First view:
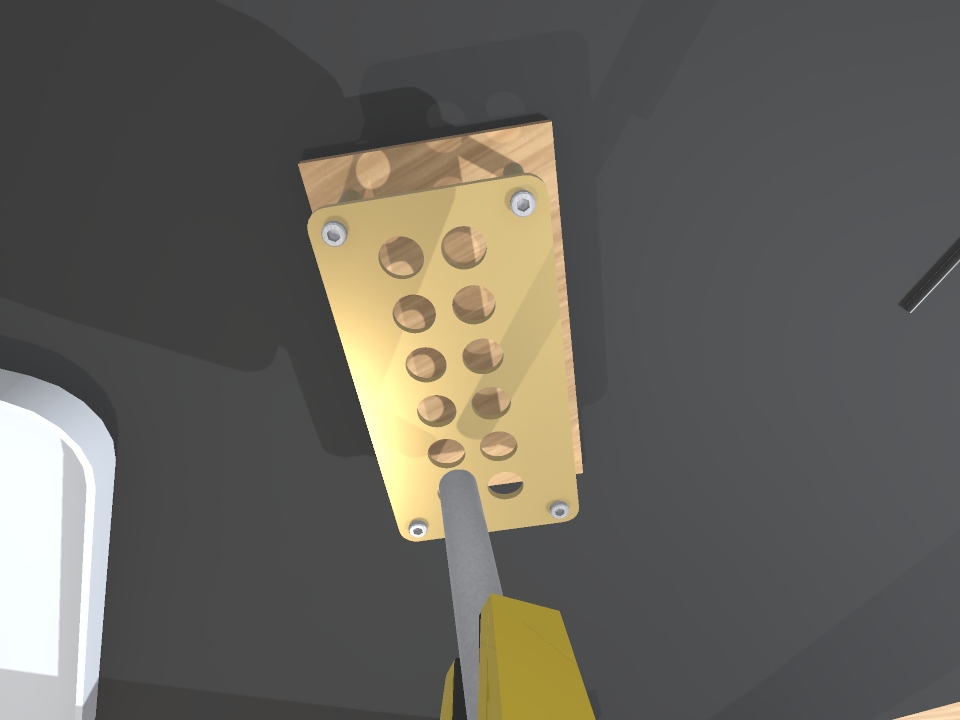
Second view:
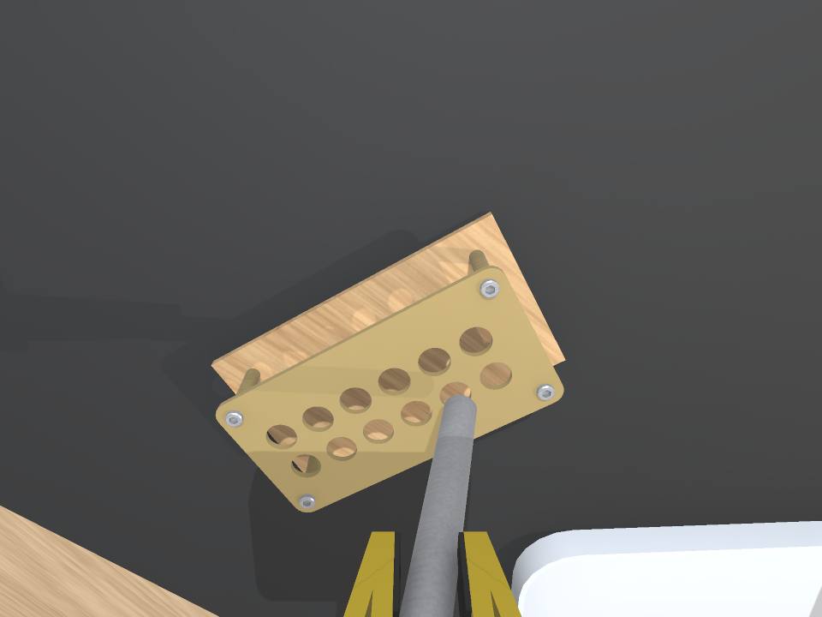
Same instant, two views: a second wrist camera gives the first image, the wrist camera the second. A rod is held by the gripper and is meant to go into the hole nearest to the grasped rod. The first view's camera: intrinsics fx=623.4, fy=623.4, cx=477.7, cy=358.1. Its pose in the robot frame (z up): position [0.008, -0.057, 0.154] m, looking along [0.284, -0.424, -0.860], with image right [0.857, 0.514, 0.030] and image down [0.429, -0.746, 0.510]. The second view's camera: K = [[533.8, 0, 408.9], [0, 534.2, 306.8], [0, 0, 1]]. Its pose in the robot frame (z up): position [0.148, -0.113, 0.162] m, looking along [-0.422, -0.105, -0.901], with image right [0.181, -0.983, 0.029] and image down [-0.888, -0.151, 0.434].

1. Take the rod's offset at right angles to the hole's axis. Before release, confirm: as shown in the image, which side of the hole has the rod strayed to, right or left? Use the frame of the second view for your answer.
Right
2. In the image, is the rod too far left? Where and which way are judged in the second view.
No
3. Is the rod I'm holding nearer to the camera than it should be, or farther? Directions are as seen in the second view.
It's nearer than it should be.
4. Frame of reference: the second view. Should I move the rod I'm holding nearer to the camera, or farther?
I should move it farther.
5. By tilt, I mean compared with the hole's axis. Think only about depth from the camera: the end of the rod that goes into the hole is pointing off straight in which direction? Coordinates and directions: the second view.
Away from the camera
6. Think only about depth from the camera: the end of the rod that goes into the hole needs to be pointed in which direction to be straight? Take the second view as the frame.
Toward the camera
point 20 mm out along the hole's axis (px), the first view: (445, 509)
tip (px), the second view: (460, 408)
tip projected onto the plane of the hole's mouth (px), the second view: (456, 386)
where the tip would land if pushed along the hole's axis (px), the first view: (457, 457)
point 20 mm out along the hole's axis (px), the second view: (463, 438)
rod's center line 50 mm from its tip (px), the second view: (436, 553)
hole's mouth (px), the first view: (446, 453)
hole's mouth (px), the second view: (455, 395)
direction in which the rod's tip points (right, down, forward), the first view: [-0.12, -0.33, 0.93]
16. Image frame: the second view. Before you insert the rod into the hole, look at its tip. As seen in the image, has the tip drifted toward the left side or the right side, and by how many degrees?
The right side, 12 degrees
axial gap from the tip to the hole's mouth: 11.0 mm
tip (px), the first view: (457, 486)
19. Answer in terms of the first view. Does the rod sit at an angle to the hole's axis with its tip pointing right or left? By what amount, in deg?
left, 5°
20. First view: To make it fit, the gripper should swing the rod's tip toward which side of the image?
Right
